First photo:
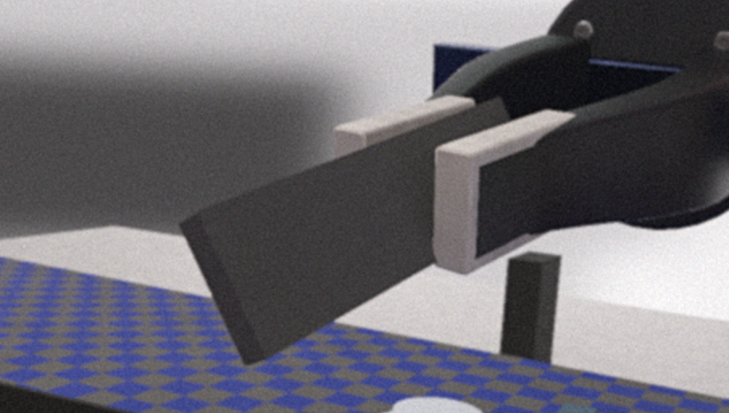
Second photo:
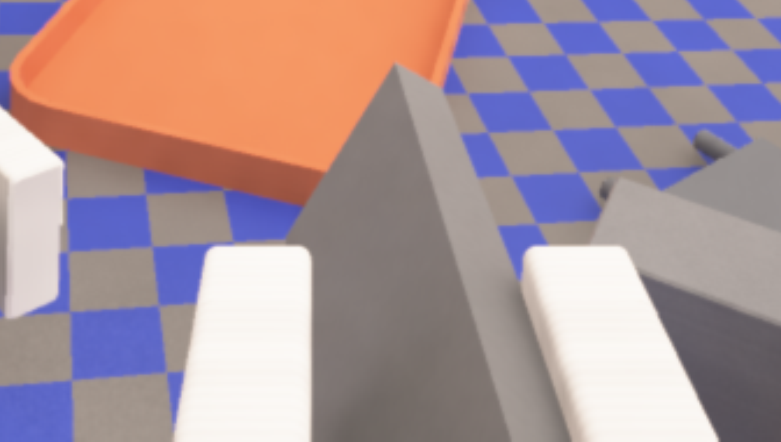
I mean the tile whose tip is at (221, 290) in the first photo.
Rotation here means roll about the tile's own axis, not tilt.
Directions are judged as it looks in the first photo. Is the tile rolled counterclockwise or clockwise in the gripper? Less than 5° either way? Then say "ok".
Counterclockwise
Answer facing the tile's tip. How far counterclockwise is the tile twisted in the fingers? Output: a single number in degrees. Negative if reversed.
+31
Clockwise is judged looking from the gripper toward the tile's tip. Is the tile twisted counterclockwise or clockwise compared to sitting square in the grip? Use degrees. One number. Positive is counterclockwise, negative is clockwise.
-31
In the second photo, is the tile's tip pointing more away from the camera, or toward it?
Away
